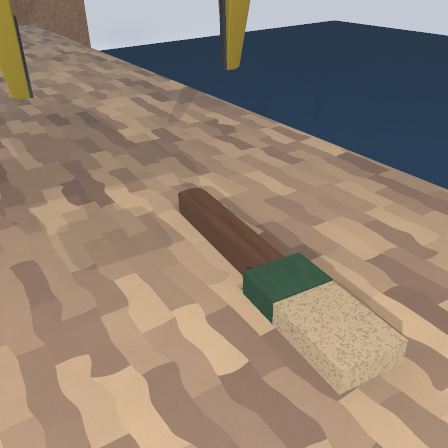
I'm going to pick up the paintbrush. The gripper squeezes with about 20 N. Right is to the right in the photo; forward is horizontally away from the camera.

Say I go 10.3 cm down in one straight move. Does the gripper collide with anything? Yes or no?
Yes
